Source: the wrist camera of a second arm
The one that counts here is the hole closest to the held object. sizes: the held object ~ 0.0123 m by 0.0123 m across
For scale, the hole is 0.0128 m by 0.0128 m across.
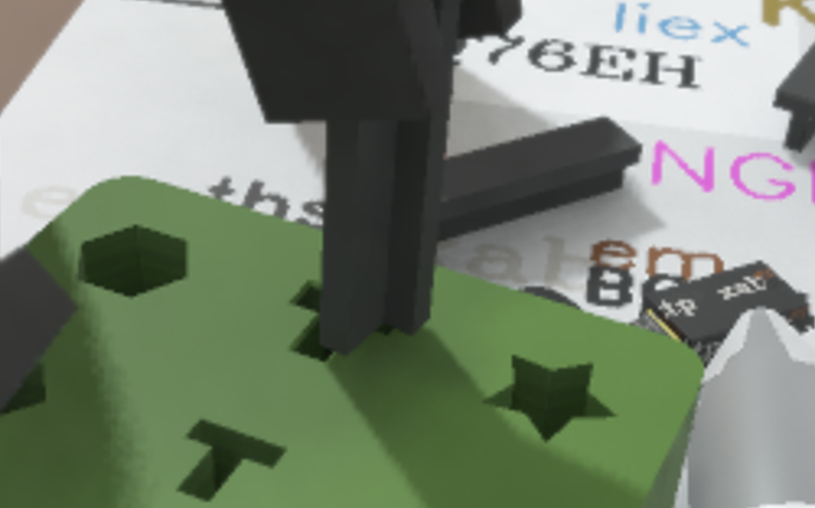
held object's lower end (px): [360, 329]
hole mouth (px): [333, 324]
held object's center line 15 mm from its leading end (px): [366, 225]
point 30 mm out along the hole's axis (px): [333, 109]
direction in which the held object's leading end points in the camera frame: [-0.08, 0.74, 0.67]
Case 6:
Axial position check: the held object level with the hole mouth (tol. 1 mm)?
yes
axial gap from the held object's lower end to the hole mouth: 0.7 mm
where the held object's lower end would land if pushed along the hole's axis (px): [360, 333]
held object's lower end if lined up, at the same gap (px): [333, 320]
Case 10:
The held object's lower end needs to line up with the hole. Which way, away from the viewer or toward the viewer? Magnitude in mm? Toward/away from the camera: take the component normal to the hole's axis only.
away, 1.7 mm
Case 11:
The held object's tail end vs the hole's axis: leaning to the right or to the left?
right
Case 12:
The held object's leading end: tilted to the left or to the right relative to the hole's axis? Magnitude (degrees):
left, 1.8°
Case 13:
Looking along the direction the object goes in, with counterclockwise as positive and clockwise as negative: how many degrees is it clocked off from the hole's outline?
-6.8°
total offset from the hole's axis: 3.8 mm
